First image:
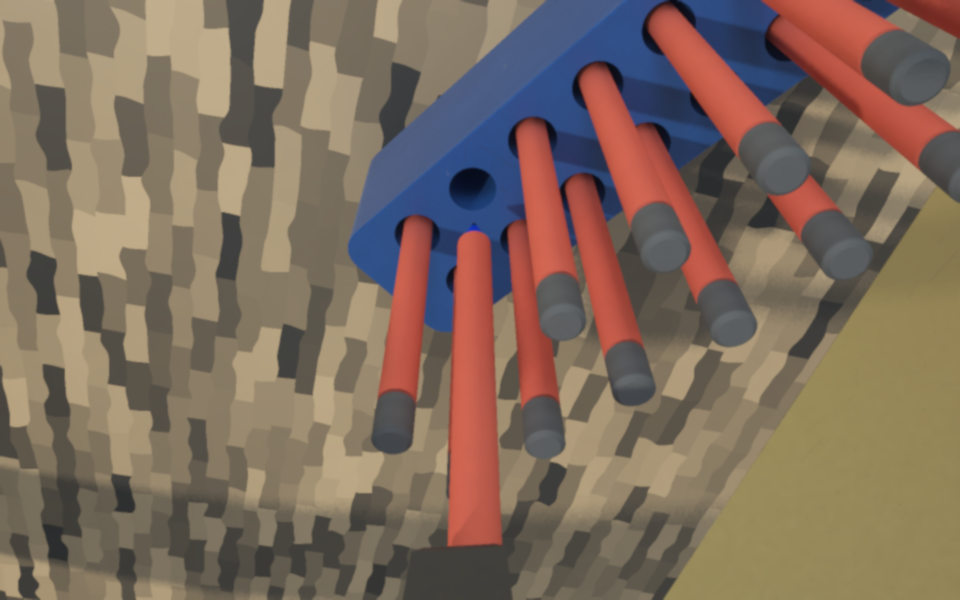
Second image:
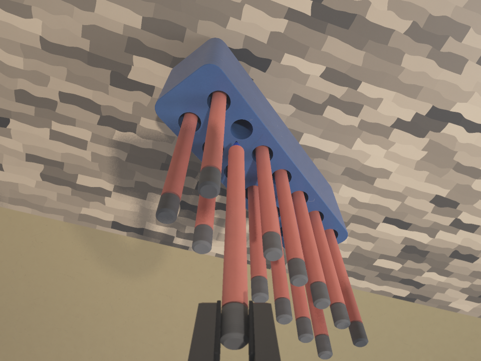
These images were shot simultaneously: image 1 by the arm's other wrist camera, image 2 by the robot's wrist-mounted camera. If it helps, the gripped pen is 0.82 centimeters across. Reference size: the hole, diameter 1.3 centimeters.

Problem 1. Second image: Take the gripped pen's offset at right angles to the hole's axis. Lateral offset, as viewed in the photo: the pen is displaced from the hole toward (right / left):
Left

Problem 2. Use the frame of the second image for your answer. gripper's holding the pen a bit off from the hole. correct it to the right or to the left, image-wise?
to the right

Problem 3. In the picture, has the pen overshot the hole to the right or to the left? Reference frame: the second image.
It has overshot to the left.
